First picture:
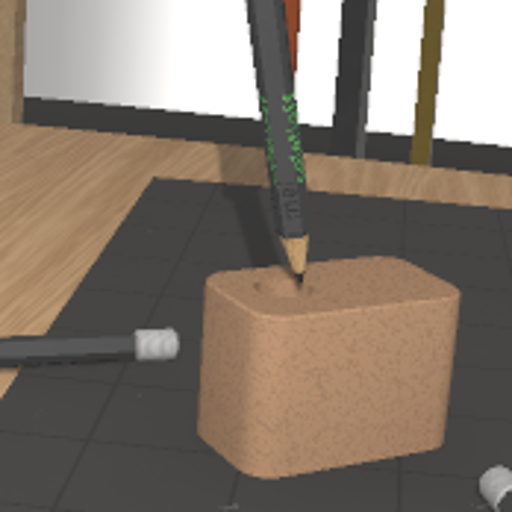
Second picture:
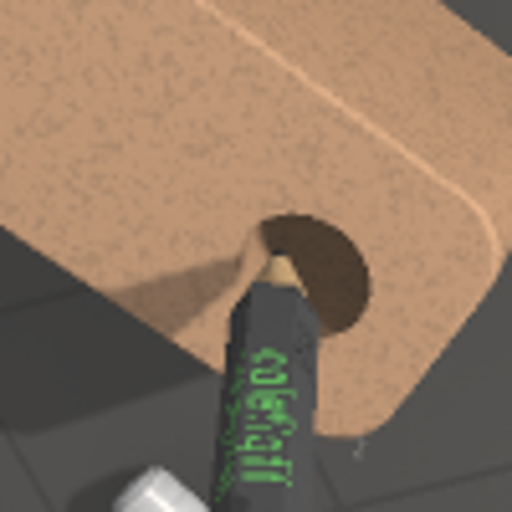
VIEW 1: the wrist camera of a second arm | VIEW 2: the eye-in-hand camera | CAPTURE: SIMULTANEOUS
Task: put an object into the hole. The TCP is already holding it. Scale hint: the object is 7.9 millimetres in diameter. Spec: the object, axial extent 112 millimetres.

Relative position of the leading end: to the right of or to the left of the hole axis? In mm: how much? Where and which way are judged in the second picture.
left, 1.4 mm

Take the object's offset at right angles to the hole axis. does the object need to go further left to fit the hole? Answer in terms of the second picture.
no

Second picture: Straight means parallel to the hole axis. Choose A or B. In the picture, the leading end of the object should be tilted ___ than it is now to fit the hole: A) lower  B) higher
A

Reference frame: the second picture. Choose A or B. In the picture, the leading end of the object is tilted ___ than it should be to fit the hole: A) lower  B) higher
B

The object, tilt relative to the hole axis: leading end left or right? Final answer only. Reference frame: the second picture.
left

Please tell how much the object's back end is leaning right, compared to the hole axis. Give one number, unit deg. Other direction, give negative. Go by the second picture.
13

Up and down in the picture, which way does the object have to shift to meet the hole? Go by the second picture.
Down

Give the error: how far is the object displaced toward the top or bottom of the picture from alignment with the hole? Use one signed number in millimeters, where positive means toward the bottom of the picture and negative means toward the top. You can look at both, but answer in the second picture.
-3.2 mm
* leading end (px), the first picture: x=300, y=283
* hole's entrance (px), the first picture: x=284, y=287
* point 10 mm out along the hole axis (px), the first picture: x=287, y=244
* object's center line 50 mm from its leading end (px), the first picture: x=273, y=68
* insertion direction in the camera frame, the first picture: [-0.07, 0.95, 0.31]
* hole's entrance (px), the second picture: x=303, y=277
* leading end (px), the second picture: x=279, y=250
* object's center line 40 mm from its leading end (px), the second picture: x=262, y=483
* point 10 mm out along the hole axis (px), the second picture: x=274, y=318
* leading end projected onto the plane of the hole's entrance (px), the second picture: x=283, y=245
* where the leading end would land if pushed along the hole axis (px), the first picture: x=300, y=288

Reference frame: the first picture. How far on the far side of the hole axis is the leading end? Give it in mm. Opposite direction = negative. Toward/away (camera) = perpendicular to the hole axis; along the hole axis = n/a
0.3
